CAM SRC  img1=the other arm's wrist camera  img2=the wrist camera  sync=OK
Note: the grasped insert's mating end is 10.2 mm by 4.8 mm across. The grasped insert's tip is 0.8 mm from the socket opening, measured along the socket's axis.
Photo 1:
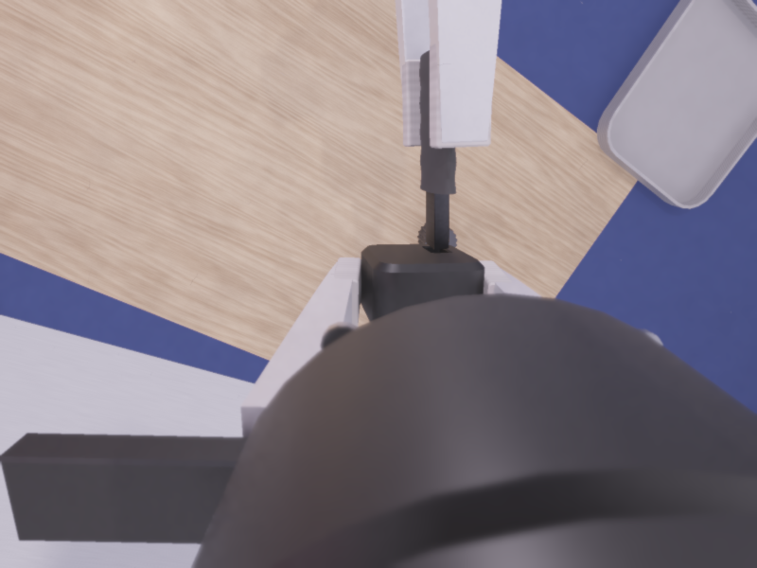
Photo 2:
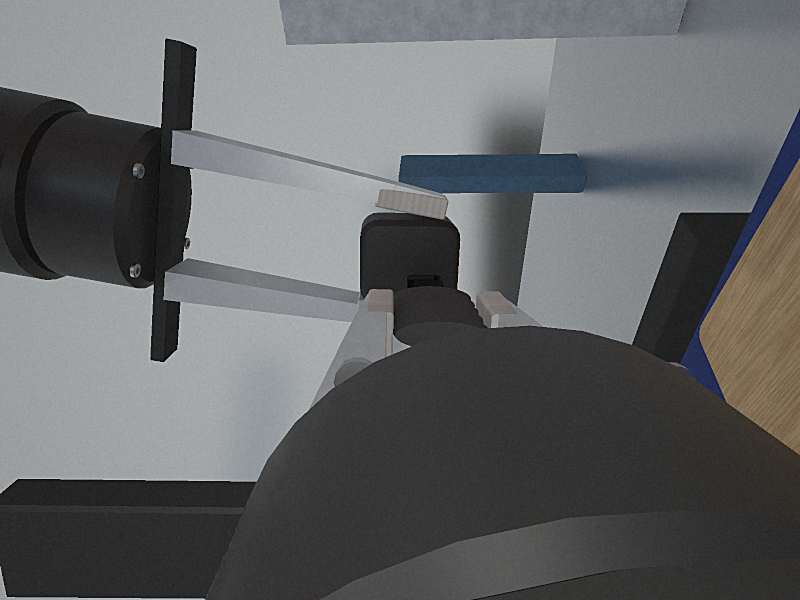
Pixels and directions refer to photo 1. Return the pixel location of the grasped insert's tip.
(437, 245)
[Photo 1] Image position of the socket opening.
(436, 249)
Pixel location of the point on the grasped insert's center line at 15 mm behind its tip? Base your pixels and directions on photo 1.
(437, 198)
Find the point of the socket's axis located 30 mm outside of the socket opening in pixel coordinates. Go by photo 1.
(441, 151)
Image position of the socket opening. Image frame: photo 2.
(423, 284)
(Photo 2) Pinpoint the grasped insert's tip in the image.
(428, 286)
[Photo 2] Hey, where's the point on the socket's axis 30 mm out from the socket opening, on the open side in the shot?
(432, 311)
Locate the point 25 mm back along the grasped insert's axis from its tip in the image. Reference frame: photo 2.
(433, 304)
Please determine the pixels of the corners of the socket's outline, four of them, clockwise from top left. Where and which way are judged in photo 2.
(408, 276), (440, 276), (439, 292), (407, 292)
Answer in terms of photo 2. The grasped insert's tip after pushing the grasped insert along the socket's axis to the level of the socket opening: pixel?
(427, 285)
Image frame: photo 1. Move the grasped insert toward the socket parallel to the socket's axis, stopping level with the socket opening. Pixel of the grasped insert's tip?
(437, 248)
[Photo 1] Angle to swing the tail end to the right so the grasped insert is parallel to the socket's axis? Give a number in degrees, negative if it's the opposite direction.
3
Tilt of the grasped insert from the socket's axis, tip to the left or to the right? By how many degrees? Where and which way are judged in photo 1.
3° right
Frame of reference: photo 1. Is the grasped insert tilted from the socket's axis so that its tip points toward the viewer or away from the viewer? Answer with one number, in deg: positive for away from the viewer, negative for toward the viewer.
3
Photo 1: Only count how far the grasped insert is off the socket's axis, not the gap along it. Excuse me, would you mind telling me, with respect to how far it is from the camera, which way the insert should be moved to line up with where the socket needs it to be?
Nearer the camera
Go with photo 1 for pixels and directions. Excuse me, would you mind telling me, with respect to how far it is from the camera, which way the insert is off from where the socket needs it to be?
Too far from the camera
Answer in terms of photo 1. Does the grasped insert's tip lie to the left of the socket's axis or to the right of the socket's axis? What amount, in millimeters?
0.1 mm right
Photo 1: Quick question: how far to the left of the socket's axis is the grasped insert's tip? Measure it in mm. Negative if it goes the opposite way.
-0.1
